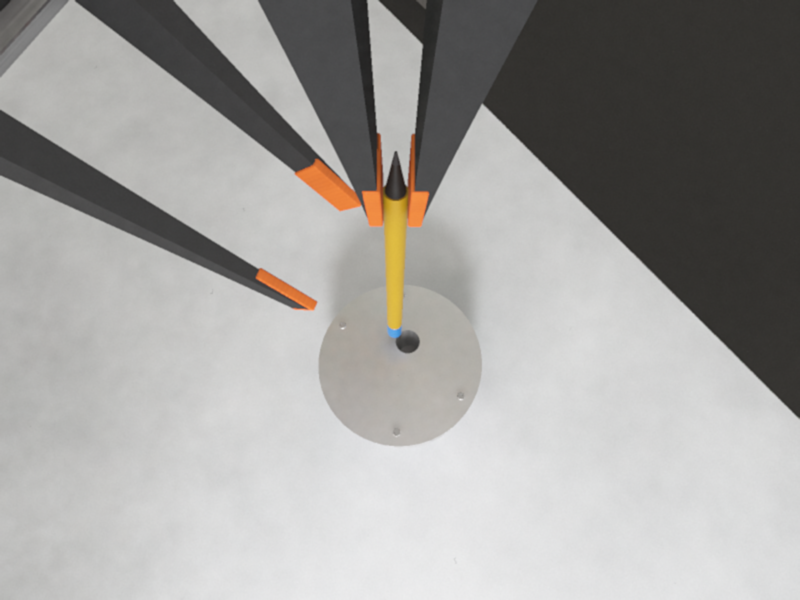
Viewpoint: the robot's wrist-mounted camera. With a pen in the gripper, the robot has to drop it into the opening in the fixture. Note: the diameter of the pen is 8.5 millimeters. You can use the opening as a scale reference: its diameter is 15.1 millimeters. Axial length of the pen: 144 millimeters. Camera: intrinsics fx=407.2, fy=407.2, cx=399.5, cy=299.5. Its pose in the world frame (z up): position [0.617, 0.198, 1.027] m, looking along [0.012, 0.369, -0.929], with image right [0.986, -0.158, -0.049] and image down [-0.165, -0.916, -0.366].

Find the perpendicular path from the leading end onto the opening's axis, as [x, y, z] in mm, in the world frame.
[7.0, -5.7, 0.0]

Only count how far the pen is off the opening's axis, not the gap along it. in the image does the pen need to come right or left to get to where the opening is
right

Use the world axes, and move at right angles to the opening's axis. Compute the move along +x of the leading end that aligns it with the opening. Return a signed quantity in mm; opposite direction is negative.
7.0

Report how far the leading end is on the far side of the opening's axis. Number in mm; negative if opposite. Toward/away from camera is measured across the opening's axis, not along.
5.7

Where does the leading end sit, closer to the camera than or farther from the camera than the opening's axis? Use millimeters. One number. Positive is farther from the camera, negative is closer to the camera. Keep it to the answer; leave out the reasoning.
5.7

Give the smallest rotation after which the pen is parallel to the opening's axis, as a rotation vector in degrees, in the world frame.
[4, -4, 0]

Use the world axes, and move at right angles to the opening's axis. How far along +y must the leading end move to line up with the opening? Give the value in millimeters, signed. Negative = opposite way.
-5.7

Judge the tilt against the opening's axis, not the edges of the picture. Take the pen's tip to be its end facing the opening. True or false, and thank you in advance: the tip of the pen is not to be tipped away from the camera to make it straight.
False

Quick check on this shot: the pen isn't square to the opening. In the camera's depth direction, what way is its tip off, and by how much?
Toward the camera, 4°
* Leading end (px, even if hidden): (394, 331)
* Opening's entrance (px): (407, 341)
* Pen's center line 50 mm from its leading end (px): (394, 295)
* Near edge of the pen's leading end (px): (395, 336)
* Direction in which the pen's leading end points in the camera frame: [-0.01, 0.43, 0.90]
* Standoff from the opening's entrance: 6.4 mm
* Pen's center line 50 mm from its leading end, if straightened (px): (388, 302)
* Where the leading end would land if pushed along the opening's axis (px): (395, 334)
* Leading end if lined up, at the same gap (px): (407, 338)
